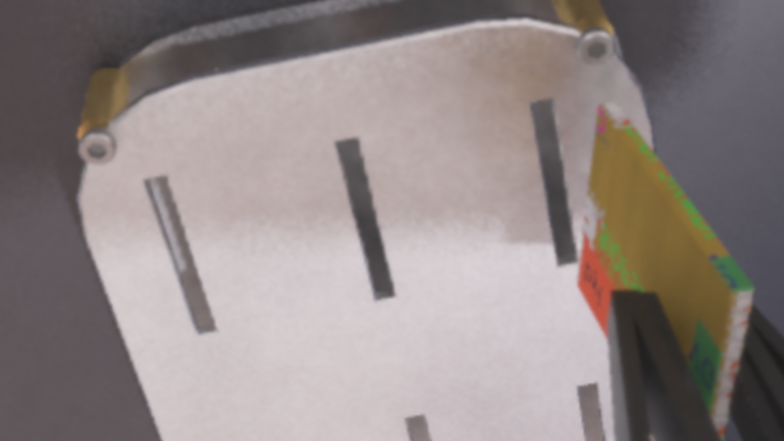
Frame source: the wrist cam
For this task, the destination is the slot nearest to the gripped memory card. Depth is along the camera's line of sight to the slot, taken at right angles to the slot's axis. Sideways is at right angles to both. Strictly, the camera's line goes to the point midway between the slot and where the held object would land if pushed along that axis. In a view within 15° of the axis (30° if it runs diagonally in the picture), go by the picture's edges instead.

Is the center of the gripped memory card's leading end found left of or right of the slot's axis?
Right
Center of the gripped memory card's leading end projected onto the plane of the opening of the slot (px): x=582, y=161
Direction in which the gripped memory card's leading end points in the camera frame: [-0.17, -0.43, 0.89]

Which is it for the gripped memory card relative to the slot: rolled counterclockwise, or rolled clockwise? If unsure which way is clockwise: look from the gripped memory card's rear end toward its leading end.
Clockwise

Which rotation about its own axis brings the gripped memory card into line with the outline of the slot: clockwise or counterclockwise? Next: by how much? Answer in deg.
Counterclockwise, 13°
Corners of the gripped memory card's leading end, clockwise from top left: x=597, y=103, x=616, y=102, x=592, y=280, x=575, y=282

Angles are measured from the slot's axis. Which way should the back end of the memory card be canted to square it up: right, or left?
It should be canted left.

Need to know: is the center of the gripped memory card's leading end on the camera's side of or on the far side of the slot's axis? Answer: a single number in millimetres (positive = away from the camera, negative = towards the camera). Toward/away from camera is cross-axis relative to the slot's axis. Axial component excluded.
-2.3

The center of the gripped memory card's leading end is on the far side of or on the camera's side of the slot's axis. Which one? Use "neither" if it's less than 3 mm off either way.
neither
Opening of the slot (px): x=555, y=186
